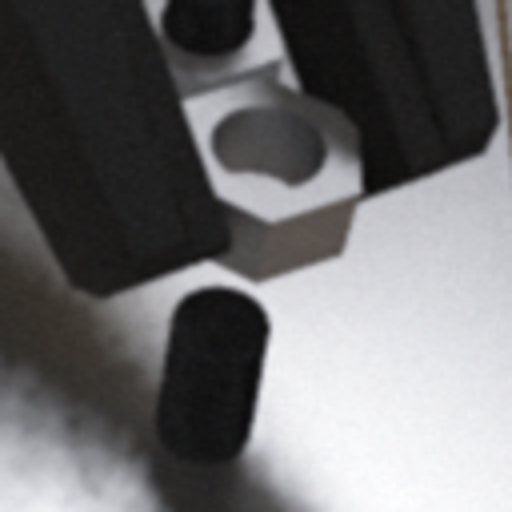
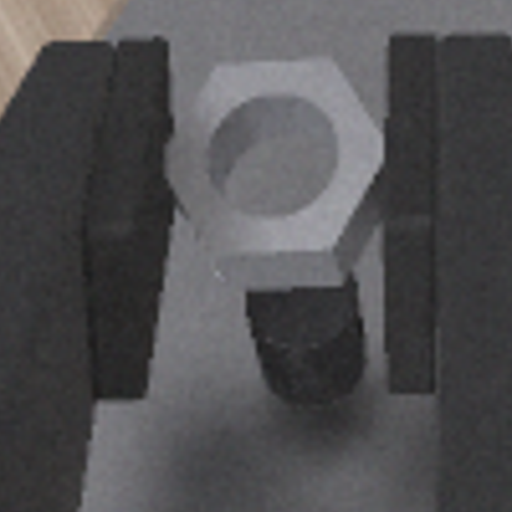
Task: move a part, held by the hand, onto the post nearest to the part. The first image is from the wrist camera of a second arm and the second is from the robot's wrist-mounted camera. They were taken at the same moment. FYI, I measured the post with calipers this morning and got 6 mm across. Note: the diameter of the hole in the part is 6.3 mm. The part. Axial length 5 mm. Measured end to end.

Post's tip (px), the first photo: x=221, y=320
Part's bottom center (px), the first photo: x=252, y=214
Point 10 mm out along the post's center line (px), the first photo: x=241, y=201
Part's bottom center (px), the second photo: x=287, y=195
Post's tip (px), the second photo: x=300, y=293
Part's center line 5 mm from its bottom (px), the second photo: x=273, y=156
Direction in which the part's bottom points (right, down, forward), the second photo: [0.07, 0.53, 0.85]
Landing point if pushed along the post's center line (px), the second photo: x=302, y=270
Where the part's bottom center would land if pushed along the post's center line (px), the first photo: x=231, y=336
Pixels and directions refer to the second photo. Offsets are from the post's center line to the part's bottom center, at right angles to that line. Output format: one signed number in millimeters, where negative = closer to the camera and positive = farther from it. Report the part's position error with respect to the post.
1.2
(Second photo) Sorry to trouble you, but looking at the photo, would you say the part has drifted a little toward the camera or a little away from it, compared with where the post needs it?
away
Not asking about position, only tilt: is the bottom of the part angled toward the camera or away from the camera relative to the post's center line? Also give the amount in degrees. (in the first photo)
Toward, 2°
